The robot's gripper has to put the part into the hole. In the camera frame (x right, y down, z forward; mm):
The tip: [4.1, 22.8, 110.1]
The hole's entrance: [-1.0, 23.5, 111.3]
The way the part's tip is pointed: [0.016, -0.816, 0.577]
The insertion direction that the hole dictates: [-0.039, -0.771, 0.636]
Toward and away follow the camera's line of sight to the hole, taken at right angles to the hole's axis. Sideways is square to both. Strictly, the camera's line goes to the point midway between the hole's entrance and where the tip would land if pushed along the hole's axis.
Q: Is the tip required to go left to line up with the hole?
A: yes
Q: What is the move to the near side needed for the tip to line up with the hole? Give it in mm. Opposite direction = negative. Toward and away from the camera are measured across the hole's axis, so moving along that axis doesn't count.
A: -1.2
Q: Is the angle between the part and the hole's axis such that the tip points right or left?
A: right
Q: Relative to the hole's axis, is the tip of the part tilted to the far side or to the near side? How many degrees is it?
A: near side, 4°
